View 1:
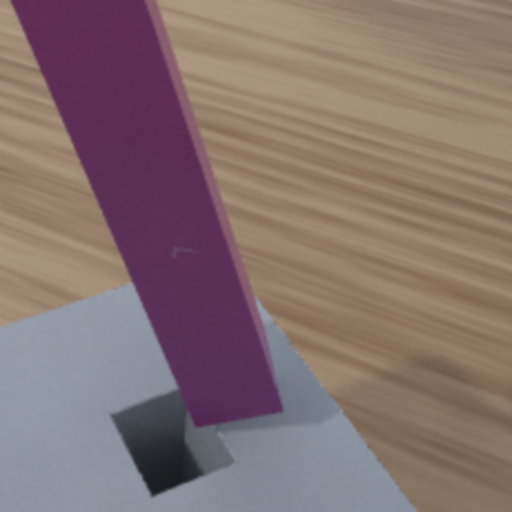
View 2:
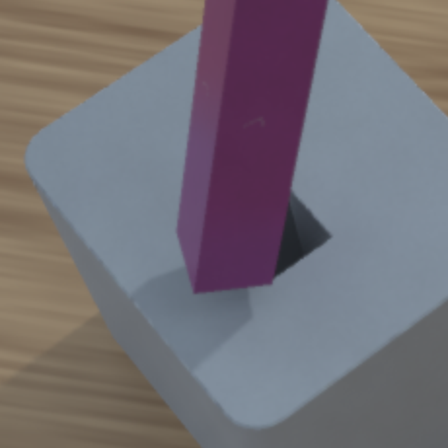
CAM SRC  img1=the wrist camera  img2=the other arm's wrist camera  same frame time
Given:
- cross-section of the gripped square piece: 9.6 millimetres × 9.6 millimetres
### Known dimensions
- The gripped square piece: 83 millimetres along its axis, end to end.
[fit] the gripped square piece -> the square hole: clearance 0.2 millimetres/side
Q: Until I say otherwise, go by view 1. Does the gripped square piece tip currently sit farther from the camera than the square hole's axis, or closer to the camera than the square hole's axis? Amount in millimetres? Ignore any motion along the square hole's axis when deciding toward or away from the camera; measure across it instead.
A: Farther, 5.4 mm
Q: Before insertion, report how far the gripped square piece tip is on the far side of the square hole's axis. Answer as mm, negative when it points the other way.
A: 5.4
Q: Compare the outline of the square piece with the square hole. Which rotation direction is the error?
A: Clockwise
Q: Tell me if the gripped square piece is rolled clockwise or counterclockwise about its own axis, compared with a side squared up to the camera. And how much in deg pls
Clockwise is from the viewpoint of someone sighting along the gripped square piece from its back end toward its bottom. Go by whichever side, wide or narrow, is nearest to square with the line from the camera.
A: Clockwise, 10°
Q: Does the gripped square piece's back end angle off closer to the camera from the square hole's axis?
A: Yes
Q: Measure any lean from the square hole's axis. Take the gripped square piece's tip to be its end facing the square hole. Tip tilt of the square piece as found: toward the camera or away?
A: As found, the tip is tilted 11° away from the camera.
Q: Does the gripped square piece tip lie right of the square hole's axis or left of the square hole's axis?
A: Right
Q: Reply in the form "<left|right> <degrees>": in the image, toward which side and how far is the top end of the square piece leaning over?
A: left 15
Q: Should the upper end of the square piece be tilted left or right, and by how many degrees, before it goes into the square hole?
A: Right, 15 degrees
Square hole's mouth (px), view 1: [171, 437]
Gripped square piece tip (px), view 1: [231, 377]
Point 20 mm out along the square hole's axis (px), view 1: [179, 305]
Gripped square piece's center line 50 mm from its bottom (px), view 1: [110, 57]
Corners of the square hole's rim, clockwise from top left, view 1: [110, 414], [188, 384], [235, 461], [152, 495]
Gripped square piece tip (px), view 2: [224, 258]
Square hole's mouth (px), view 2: [276, 232]
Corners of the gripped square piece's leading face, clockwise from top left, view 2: [176, 231], [253, 223], [272, 284], [193, 294]
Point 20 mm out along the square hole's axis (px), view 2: [252, 149]
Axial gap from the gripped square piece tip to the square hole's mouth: 4.4 mm
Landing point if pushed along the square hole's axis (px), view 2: [229, 274]
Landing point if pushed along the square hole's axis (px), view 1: [228, 403]
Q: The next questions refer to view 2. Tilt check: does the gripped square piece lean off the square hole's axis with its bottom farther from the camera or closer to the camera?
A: Closer
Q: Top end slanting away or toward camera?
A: away
